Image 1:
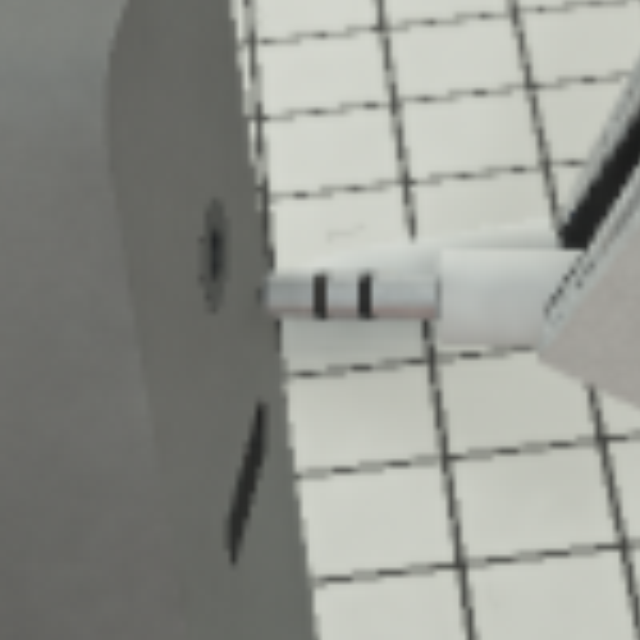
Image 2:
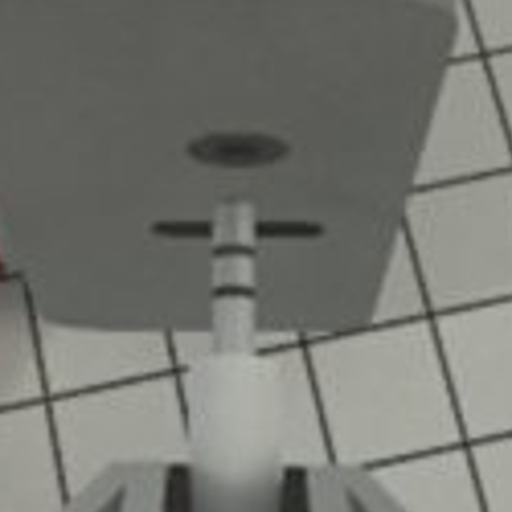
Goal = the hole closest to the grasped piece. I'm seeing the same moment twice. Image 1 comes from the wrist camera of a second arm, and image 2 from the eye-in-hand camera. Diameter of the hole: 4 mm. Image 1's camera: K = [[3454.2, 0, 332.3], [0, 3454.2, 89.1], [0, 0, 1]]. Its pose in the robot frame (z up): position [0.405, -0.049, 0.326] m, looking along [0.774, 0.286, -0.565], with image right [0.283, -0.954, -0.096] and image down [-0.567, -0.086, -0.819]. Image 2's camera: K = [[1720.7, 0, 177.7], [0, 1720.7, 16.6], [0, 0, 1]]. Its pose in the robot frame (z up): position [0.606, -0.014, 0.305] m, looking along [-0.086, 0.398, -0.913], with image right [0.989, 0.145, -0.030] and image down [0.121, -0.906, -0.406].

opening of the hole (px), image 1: (214, 254)
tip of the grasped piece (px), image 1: (263, 294)
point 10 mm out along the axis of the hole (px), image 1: (343, 257)
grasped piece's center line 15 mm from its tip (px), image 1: (457, 297)
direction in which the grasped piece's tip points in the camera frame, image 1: [-0.98, 0.00, 0.18]
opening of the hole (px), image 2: (237, 150)
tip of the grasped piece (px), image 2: (232, 202)
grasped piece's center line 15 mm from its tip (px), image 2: (234, 376)
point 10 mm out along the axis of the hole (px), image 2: (237, 264)
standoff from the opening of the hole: 3.5 mm
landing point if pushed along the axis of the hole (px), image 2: (232, 163)
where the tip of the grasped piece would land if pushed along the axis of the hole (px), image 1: (218, 293)
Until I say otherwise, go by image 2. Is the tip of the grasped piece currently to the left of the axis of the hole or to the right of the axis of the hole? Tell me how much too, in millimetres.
0.4 mm left
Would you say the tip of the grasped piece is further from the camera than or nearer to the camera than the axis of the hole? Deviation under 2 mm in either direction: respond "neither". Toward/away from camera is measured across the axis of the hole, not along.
further
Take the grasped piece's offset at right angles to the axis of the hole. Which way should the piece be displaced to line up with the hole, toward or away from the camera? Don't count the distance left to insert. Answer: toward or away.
toward
